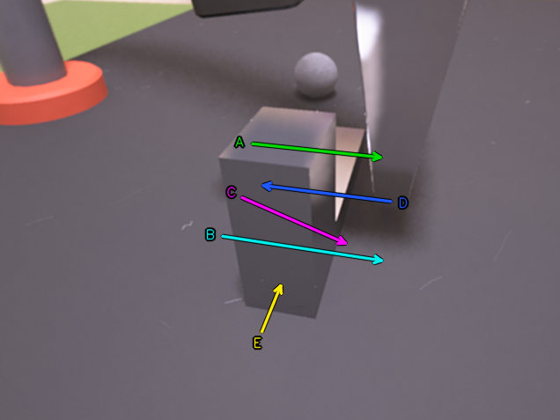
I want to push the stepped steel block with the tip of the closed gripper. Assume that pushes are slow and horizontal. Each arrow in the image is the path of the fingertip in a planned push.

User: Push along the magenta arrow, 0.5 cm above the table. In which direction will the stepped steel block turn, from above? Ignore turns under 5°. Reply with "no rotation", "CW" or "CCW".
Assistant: CW
